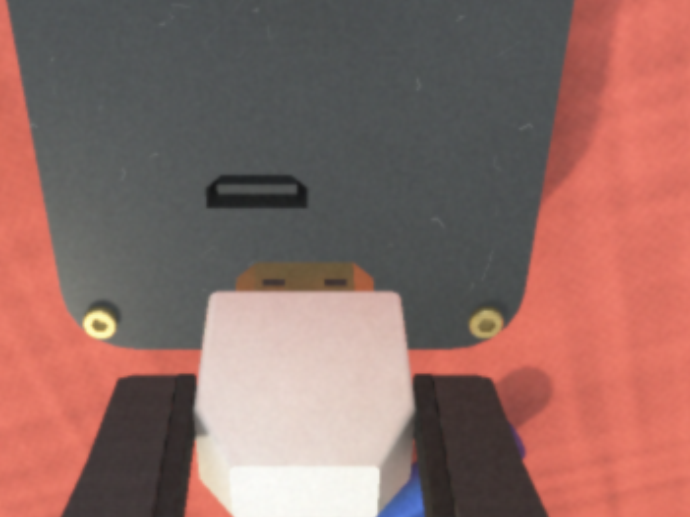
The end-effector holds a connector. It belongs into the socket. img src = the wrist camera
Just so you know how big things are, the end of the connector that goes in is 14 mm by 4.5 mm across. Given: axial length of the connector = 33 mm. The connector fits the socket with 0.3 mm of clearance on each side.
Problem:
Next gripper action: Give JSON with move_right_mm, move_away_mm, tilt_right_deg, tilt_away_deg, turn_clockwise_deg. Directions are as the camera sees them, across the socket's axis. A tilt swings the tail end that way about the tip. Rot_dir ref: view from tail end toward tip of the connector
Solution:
{"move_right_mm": -6.2, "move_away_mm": 10.1, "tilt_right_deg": 0, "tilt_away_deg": 0, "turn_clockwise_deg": 0}
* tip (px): (304, 280)
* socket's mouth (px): (256, 192)
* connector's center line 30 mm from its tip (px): (304, 471)
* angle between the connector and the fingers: 0 degrees
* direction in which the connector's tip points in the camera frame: [0.00, -0.66, 0.76]
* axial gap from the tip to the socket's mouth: 41 mm
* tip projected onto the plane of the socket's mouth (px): (304, 124)
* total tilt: 0 degrees
